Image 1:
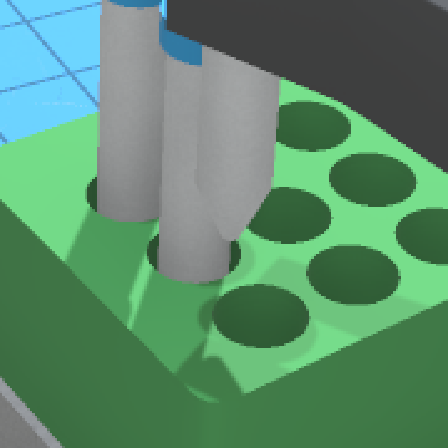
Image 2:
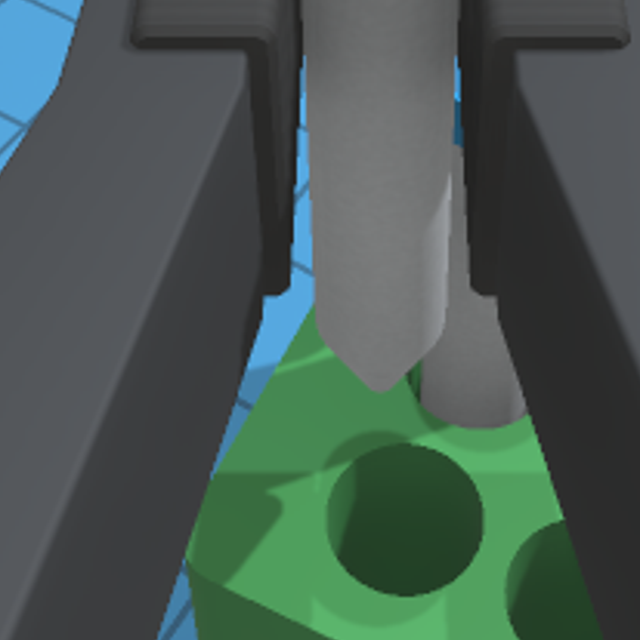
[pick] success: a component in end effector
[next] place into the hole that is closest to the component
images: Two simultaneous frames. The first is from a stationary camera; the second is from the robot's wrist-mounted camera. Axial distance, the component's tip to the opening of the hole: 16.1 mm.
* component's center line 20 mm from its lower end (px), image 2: (380, 248)
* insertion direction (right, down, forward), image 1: [-0.12, 0.83, 0.55]
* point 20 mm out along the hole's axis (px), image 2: (407, 404)
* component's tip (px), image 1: (230, 235)
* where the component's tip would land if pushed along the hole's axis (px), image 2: (380, 468)
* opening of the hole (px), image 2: (404, 517)
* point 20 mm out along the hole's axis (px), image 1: (268, 218)
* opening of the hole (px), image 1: (260, 315)
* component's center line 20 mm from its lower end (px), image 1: (237, 132)
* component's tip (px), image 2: (380, 378)
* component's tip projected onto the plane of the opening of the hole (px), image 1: (225, 312)

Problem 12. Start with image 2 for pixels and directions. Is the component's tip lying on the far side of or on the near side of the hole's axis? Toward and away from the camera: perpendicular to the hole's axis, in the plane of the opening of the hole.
far side

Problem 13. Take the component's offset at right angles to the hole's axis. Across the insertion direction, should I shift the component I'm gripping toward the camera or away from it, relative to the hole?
I should shift it toward the camera.
